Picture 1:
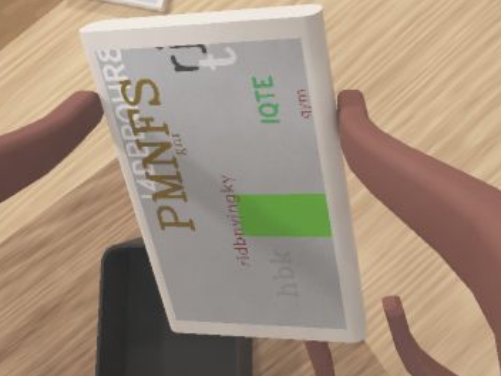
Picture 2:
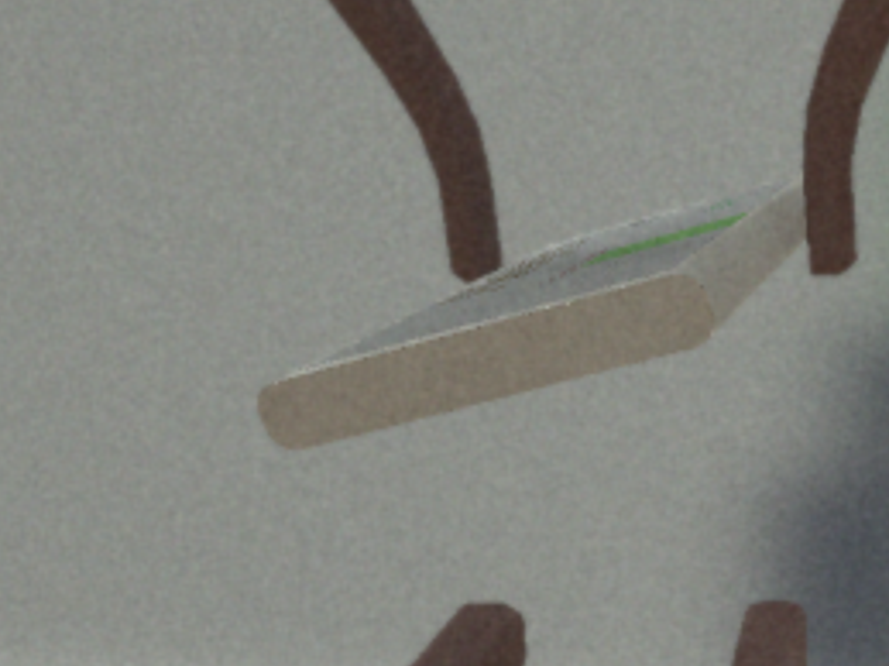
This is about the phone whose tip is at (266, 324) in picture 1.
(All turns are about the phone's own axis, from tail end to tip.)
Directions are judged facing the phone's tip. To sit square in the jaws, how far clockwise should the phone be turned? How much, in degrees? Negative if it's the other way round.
12
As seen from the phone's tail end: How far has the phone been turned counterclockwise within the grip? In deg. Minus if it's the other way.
-12
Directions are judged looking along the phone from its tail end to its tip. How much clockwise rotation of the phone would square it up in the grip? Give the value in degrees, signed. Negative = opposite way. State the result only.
-12
